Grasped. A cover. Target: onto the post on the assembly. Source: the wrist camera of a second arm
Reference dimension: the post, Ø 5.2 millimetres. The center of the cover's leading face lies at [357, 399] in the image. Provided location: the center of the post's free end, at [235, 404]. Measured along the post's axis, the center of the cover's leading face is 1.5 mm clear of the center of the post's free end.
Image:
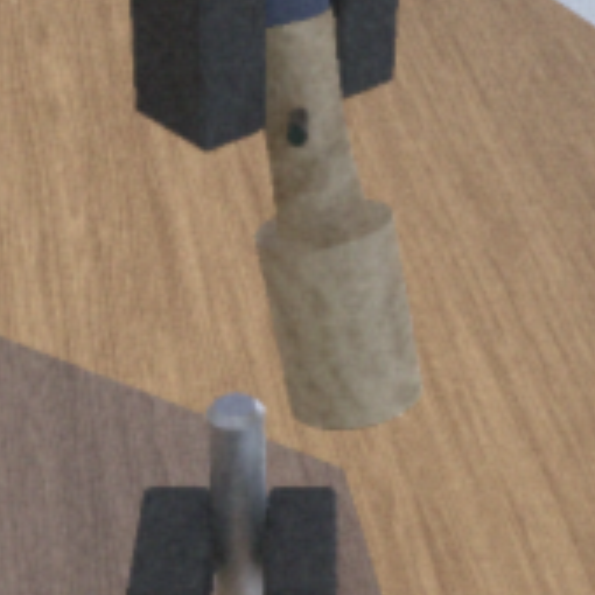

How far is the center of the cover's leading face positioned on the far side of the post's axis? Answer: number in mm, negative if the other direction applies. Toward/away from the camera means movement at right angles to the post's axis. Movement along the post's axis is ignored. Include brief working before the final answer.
Leading end at [357, 399], post at [235, 404]
Gap along the axis ≈ 1.5 mm
Pushed straight on, it lands at [356, 413]
Its miss has a component of 10.8 px to the near side
Scale that way ≈ 6.75 px/mm
Offset = 10.8 / 6.75 = 1.6 mm
Answer: -1.6
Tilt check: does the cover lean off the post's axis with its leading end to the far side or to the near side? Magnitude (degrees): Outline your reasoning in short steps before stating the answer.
If it were straight, the cover would be seen about 54° from end-on
It's seen about 64° from end-on
Its rear end leans 64 - 54 = 10° to the far side, so its leading end points to the near side
Answer: 10° to the near side
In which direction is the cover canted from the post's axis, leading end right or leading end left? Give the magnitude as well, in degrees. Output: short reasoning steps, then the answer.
Leading end at [357, 399]
30 mm back along its center line: [292, 65]
If it were straight, that would be at [361, 81]
The difference has a component of 67.2 px left
At about 12.87 px/mm, that's 67.2 / 12.87 = 5.2 mm
Its rear end leans asin(5.2 / 30) = 10° that way, so its leading end points right
Answer: 10° right
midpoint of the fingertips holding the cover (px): [267, 96]
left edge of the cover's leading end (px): [291, 411]
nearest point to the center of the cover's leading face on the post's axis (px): [234, 390]
